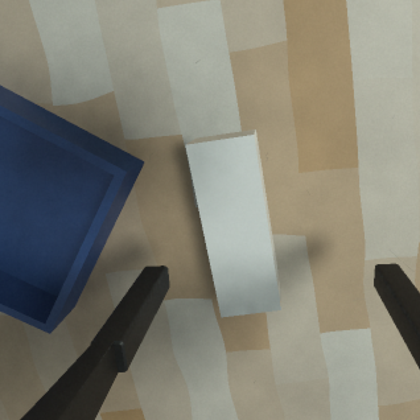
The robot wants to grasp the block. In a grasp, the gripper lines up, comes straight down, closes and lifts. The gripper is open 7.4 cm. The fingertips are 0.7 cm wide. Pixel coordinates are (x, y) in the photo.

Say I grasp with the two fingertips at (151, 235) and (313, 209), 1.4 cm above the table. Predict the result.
It's held firmly, and lifts cleanly.
